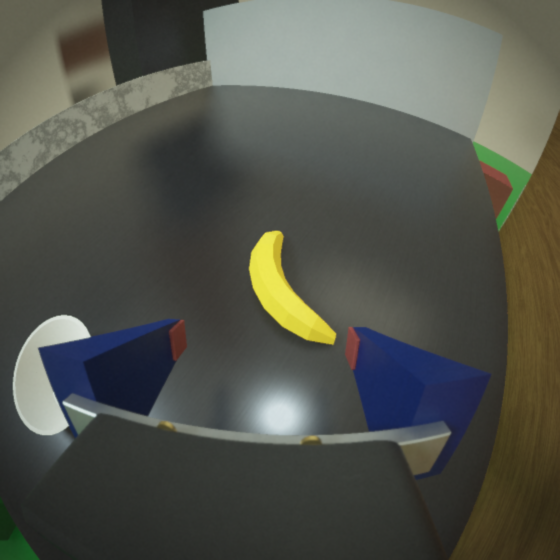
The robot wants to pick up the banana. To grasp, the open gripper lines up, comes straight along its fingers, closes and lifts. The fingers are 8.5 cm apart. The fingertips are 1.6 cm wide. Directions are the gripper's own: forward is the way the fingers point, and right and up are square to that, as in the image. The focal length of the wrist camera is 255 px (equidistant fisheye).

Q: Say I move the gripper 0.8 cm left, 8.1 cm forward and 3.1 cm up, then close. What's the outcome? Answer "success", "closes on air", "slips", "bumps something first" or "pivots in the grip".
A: closes on air
